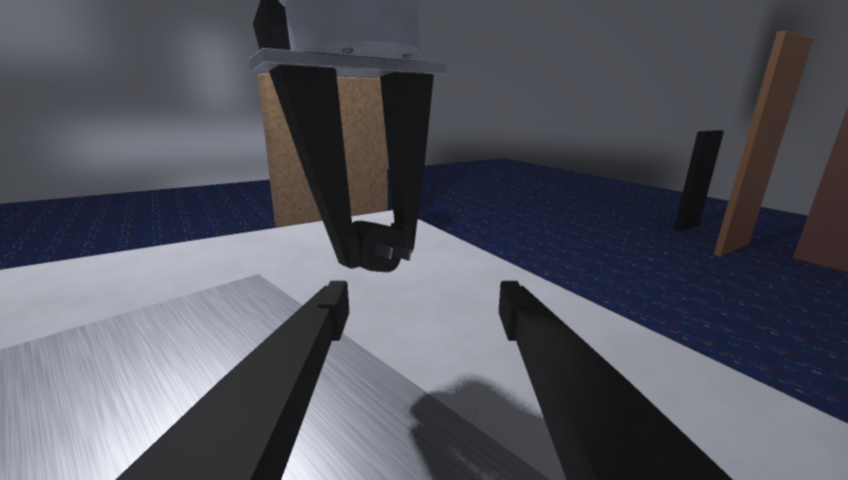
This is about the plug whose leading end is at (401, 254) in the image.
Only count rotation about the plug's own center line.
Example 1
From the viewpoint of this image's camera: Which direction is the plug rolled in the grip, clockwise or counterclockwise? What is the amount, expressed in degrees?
18° clockwise
